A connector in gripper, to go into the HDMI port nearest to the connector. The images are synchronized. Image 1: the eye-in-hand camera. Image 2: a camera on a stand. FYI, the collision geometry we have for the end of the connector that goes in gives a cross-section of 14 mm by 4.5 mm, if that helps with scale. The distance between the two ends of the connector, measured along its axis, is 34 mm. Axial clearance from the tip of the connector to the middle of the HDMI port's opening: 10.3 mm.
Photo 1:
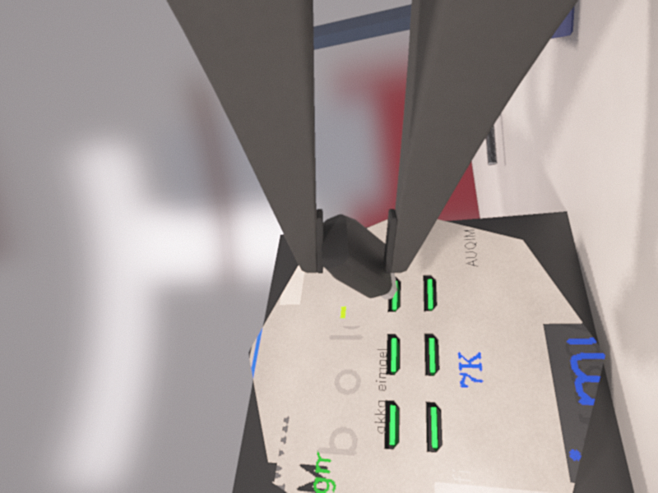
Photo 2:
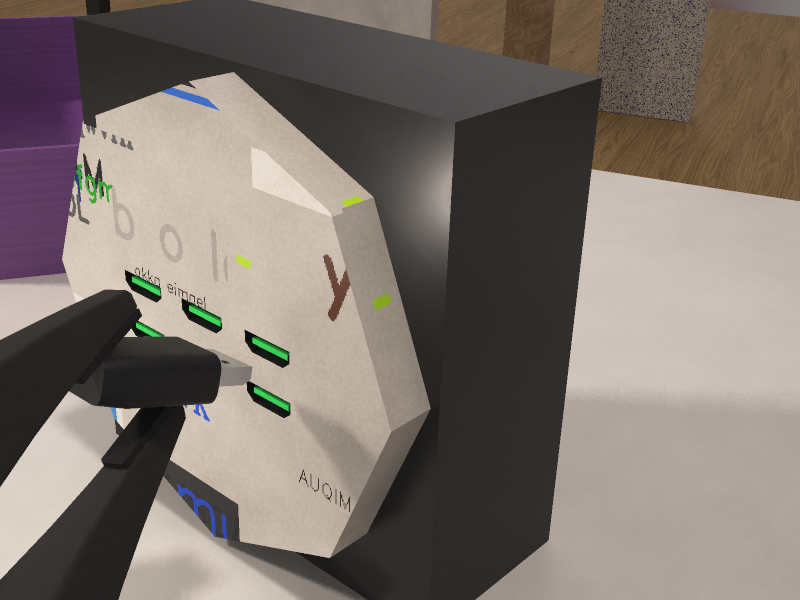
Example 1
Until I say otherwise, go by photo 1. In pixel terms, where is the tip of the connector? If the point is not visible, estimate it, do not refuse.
[389, 279]

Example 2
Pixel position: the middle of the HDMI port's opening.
[394, 293]

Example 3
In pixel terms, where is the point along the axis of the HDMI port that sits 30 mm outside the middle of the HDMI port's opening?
[379, 251]

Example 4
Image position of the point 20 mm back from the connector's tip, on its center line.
[359, 258]

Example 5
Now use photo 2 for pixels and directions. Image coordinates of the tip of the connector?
[231, 368]

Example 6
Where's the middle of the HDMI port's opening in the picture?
[266, 350]

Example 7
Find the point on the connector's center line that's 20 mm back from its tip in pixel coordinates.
[146, 371]

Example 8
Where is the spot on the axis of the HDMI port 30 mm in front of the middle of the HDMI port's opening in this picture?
[150, 402]

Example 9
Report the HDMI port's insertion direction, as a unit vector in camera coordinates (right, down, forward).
[0.67, -0.31, 0.68]

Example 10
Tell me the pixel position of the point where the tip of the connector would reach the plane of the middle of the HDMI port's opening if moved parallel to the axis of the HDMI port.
[269, 351]

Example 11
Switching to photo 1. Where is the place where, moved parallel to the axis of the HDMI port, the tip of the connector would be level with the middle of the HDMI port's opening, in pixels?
[394, 292]

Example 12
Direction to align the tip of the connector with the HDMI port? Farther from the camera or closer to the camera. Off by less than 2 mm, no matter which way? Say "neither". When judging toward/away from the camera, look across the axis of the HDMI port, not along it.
neither

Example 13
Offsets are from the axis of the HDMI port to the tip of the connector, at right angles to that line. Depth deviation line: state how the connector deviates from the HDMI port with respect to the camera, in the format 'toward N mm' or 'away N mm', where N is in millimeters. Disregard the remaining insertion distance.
away 0.7 mm

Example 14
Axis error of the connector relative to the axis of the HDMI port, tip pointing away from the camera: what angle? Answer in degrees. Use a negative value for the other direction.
0

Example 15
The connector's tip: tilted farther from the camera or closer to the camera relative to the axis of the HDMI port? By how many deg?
0 degrees

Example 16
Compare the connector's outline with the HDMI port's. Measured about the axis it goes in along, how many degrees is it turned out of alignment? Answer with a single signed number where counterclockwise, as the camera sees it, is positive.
+6 degrees

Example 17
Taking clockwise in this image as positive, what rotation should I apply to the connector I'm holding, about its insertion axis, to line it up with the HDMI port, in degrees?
+6°
